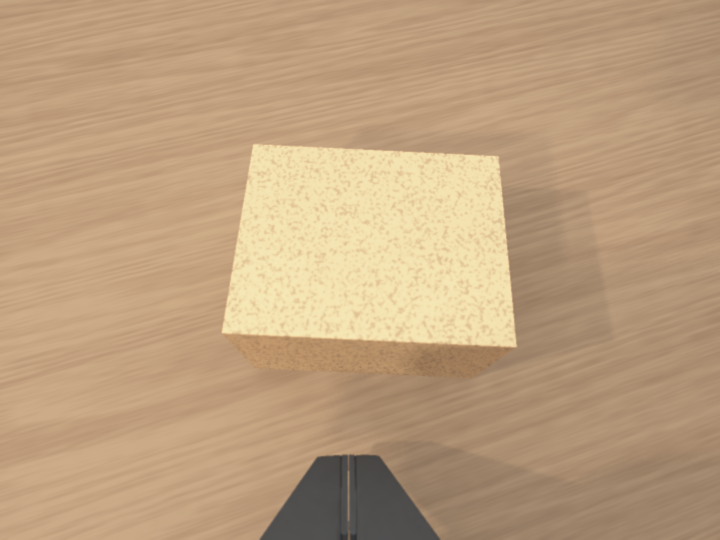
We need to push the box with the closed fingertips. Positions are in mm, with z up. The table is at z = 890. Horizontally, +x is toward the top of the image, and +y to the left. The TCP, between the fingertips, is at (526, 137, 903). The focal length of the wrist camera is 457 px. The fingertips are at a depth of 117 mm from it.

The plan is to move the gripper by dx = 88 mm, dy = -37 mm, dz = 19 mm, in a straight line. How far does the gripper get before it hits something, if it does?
About 25 mm
